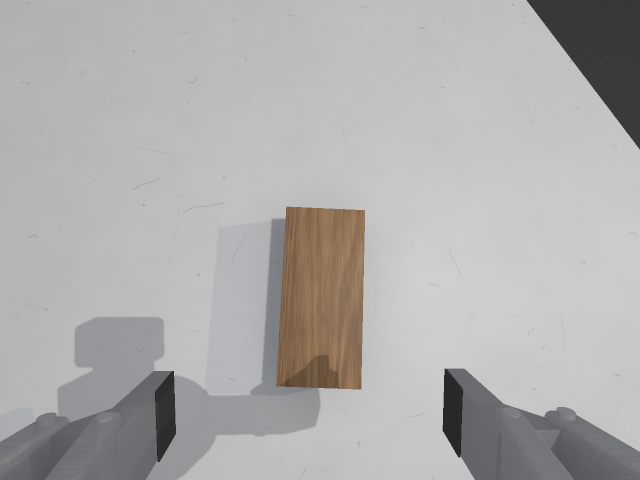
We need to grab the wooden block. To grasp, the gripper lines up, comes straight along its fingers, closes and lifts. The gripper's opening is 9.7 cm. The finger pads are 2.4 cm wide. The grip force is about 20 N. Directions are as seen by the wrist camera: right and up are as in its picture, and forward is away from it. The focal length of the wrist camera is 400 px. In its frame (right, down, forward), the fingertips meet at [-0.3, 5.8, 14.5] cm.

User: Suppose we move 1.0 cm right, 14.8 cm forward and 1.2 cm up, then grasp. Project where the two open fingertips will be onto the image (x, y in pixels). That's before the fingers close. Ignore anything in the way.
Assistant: [261, 304] and [394, 303]

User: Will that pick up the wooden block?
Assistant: Yes.

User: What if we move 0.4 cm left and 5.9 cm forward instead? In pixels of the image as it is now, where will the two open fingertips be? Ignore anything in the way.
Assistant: [208, 355] and [399, 354]

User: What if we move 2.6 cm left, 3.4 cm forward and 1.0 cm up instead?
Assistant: [145, 348] and [363, 346]
